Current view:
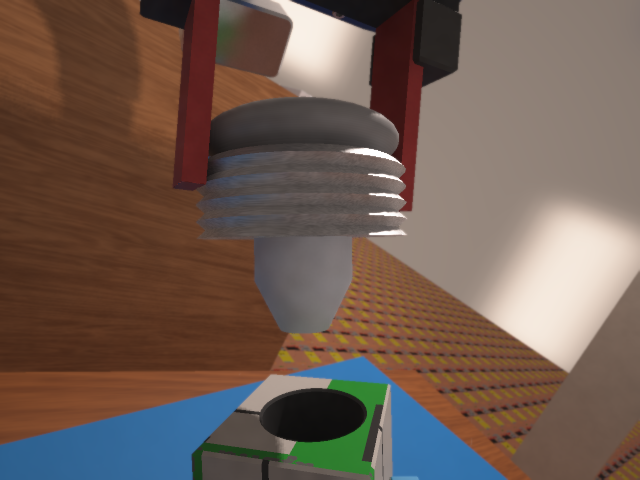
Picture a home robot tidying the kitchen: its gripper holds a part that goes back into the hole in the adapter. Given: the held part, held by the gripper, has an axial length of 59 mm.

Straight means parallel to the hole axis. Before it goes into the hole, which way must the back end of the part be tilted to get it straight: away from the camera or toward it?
The back end must be tilted 3° toward the camera.
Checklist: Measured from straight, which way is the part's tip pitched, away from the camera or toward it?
The tip is pitched 3° toward the camera.
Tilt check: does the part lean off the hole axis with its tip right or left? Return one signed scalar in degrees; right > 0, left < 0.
-1
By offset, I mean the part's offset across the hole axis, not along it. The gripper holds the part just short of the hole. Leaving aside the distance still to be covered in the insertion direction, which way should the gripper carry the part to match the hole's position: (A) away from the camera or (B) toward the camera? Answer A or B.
B
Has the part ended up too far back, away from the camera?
Yes
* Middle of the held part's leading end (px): (304, 327)
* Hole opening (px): (313, 411)
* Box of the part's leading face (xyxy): [280, 322, 328, 333]
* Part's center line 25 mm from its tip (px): (303, 240)
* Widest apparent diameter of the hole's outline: 102 px
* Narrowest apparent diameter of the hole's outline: 51 px
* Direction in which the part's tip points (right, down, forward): [0.02, 1.00, -0.01]
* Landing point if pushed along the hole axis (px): (307, 408)
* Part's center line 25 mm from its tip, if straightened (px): (301, 240)
